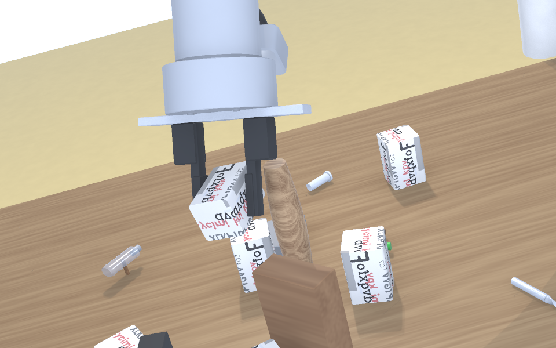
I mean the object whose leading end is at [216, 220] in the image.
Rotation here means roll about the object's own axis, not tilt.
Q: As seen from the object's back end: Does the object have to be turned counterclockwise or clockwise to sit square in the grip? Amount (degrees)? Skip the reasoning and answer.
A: 9° counterclockwise
